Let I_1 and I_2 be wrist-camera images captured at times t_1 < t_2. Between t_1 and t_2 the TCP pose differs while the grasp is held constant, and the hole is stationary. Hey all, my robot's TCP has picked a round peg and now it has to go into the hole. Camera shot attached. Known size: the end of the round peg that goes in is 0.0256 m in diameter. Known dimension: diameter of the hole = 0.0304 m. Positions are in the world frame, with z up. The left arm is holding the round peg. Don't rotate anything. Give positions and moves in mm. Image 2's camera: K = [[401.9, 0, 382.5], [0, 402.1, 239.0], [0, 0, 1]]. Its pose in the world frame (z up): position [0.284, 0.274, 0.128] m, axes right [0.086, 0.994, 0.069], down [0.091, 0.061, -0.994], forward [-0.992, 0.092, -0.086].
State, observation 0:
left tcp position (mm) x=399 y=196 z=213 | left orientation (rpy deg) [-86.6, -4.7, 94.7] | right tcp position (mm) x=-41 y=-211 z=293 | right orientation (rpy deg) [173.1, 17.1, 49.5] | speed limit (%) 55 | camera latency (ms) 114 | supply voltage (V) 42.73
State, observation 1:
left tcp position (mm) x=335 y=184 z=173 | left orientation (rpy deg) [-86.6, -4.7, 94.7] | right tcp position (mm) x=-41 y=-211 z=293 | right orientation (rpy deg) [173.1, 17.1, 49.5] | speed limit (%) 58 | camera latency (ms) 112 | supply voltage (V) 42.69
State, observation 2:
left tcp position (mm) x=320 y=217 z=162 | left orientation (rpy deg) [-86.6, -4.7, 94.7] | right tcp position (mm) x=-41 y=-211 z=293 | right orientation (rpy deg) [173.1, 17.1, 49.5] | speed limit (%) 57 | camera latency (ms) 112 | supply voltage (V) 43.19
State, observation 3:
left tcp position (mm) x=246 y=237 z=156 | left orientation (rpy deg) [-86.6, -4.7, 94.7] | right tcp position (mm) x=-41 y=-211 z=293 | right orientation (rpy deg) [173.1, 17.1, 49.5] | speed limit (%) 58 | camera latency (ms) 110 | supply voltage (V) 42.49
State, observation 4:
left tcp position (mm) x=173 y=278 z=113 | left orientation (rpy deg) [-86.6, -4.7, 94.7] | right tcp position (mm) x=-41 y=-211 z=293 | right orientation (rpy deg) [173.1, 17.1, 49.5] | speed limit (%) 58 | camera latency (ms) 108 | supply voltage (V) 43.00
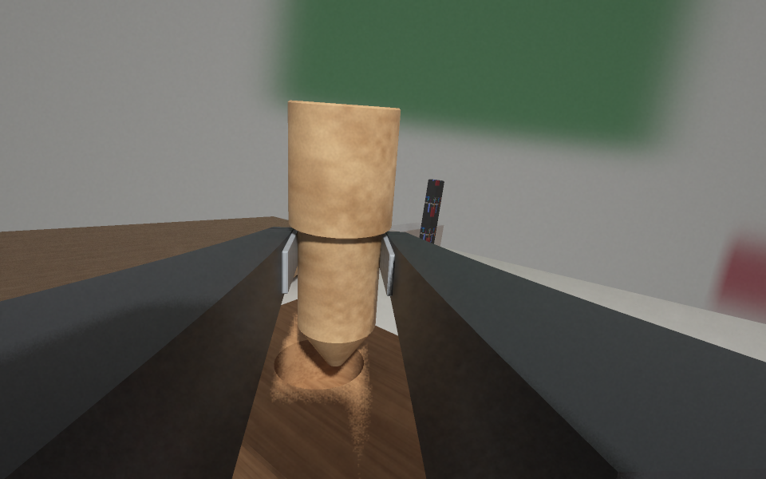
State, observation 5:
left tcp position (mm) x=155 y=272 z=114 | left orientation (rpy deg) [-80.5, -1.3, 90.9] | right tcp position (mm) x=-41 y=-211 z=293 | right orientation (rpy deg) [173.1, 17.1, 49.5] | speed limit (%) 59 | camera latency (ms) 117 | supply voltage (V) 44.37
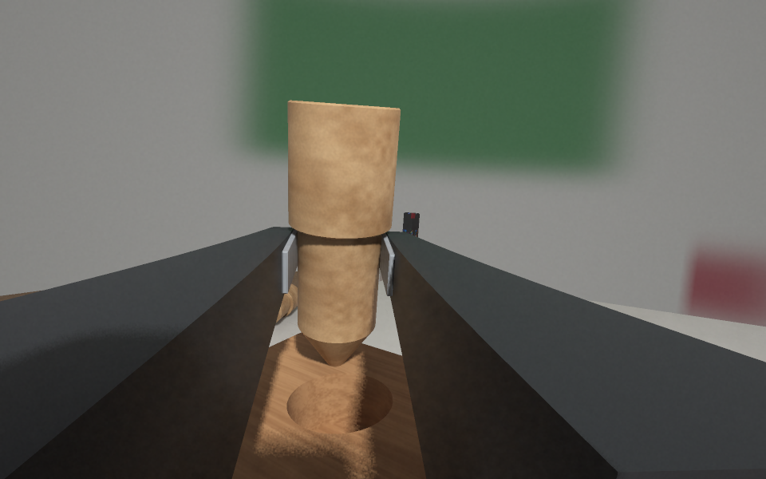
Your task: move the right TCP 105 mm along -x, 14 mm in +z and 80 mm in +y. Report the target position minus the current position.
x=-105 y=80 z=14
